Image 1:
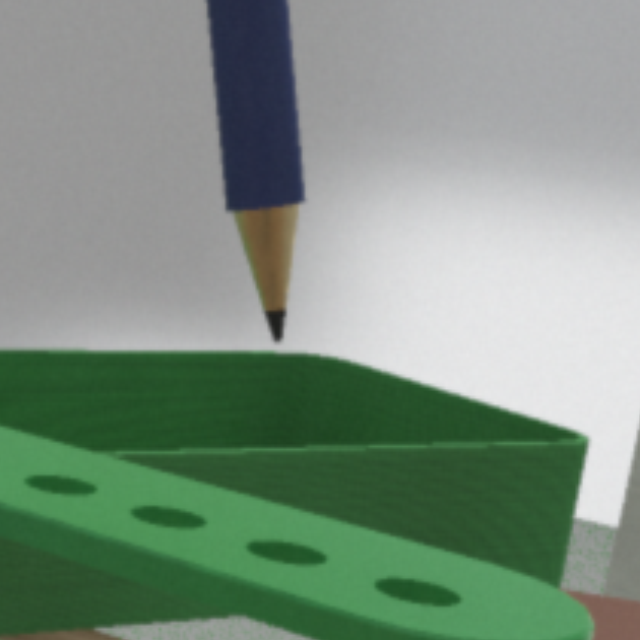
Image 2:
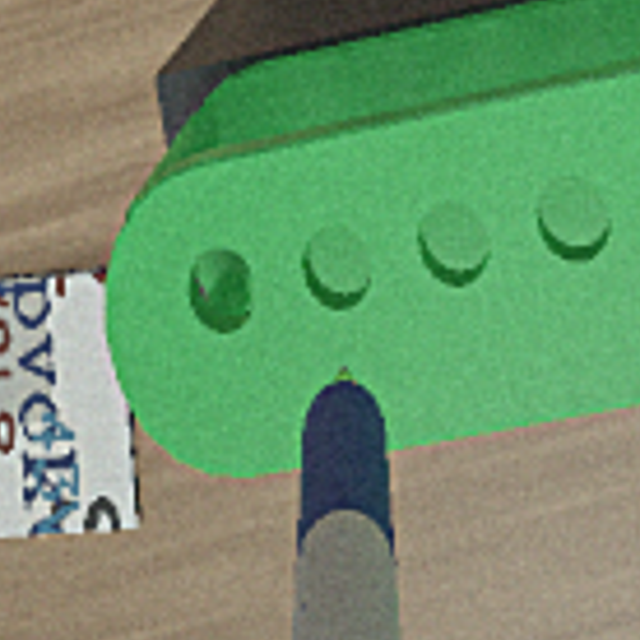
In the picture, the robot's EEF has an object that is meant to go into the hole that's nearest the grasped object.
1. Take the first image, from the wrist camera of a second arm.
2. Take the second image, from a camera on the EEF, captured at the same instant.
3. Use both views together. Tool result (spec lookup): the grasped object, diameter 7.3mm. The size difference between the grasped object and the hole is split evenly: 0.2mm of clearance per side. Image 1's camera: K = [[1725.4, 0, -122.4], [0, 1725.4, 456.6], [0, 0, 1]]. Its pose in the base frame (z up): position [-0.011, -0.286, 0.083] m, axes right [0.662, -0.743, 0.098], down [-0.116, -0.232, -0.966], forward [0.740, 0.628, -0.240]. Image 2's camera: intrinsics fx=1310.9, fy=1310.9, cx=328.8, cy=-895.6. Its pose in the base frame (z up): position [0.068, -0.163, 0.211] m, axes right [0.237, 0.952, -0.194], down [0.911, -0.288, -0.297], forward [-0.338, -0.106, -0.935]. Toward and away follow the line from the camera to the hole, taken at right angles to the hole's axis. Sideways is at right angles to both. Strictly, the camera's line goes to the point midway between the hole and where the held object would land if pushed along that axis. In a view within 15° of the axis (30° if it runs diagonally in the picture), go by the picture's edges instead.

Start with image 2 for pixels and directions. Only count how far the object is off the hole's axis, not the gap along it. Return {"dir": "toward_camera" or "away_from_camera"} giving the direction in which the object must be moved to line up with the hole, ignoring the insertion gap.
{"dir": "away_from_camera"}
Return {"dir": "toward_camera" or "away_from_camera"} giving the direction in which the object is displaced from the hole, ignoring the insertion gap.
{"dir": "toward_camera"}
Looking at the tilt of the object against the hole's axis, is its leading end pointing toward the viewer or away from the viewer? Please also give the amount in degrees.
away, 11.9 degrees
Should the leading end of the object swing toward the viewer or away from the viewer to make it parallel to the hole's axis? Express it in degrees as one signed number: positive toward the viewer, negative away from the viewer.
11.9
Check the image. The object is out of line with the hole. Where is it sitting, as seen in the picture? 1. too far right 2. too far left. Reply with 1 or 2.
1
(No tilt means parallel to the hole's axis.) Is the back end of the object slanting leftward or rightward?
It slants rightward.
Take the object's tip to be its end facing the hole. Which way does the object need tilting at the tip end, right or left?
Right
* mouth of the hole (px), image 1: (286, 552)
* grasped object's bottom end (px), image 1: (278, 342)
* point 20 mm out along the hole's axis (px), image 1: (320, 346)
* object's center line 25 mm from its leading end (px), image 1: (253, 74)
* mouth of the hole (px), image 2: (336, 266)
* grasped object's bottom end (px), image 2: (343, 371)
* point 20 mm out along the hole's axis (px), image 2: (296, 378)
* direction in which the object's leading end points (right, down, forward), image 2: [0.01, 0.44, 0.90]
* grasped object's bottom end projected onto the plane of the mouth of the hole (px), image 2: (376, 263)
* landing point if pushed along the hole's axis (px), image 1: (247, 539)
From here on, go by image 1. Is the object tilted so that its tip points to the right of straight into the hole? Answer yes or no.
yes
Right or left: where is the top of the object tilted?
left
